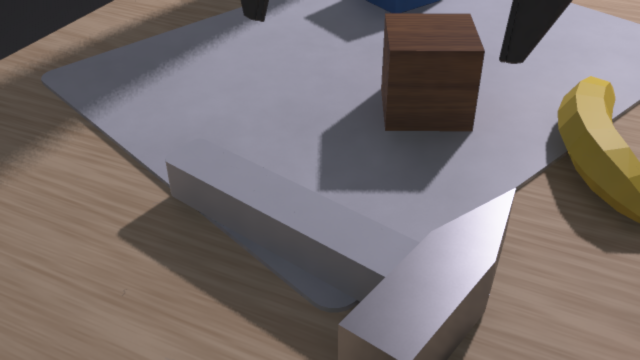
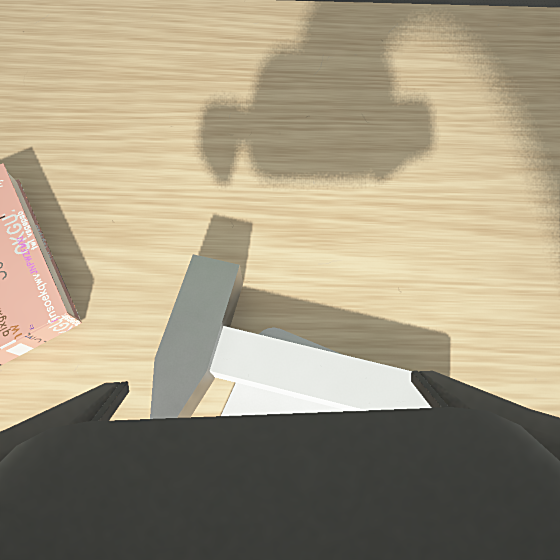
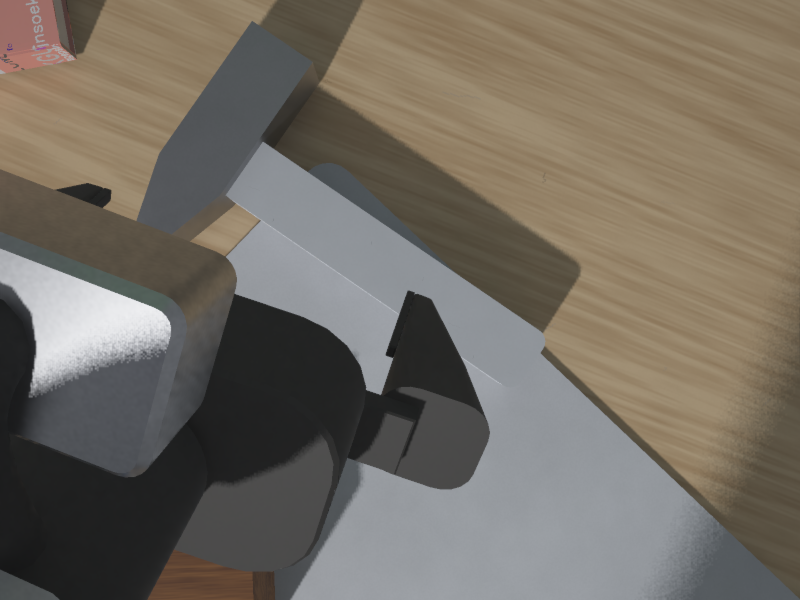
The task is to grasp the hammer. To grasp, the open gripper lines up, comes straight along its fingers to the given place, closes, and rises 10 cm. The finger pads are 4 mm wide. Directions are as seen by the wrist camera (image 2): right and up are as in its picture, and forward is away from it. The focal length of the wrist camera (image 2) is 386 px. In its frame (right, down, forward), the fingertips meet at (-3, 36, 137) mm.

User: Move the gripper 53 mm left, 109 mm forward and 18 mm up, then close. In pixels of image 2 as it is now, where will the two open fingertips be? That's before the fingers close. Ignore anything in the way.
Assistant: (112, 310) and (270, 305)

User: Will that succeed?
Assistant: Yes

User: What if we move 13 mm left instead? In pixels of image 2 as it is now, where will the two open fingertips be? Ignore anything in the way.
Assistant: (92, 386) and (374, 375)

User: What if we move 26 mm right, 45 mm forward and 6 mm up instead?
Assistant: (222, 347) and (433, 340)
